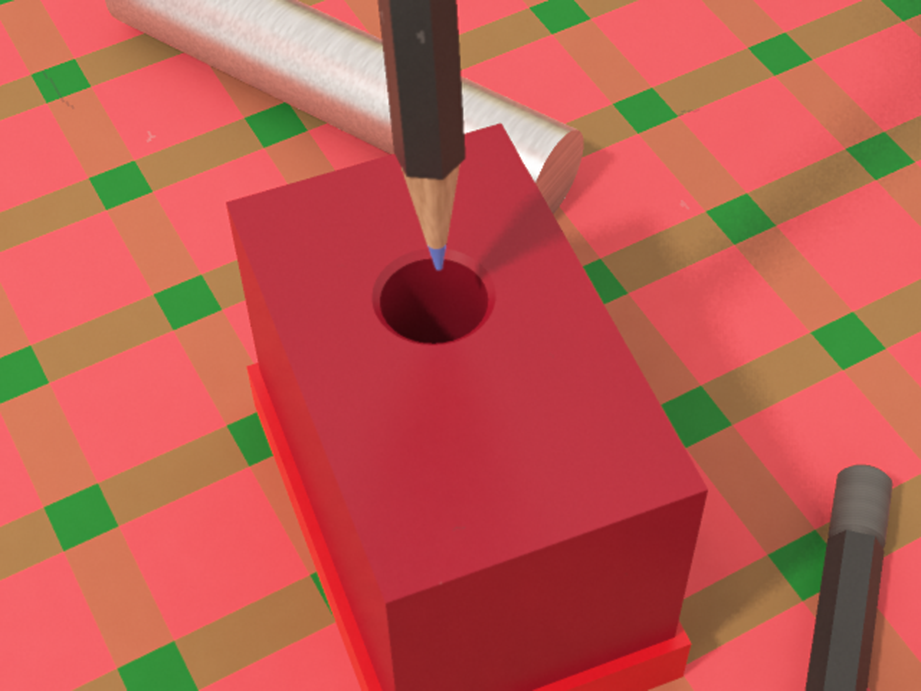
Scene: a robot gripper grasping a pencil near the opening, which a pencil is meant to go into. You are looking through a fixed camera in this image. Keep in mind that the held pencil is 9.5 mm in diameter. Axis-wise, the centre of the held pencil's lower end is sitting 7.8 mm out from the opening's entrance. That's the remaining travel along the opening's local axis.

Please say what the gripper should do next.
It's lined up and straight, so push it straight in.
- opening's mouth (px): [433, 295]
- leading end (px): [438, 267]
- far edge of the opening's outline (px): [432, 253]
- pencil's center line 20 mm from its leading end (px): [430, 168]
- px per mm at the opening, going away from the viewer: 5.3
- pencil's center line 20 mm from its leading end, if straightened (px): [435, 170]
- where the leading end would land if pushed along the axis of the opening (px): [440, 301]
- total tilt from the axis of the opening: 2°
